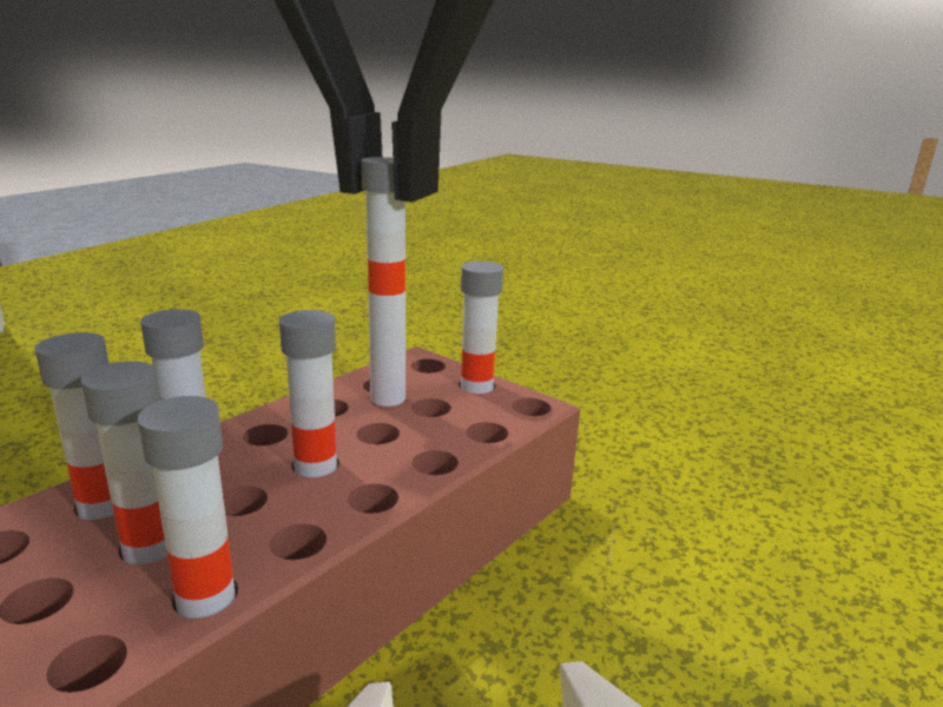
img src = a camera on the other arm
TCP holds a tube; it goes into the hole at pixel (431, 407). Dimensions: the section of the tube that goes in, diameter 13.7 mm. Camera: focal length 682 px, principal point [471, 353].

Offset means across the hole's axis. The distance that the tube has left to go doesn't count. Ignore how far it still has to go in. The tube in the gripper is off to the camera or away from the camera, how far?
Away from the camera, 6 mm.
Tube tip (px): [387, 400]
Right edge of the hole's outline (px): [451, 407]
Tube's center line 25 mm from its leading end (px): [387, 341]
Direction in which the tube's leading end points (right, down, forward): [-0.04, 0.92, 0.39]
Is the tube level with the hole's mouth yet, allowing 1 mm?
Yes
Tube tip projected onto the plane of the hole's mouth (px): [387, 400]
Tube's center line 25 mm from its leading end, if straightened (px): [387, 341]
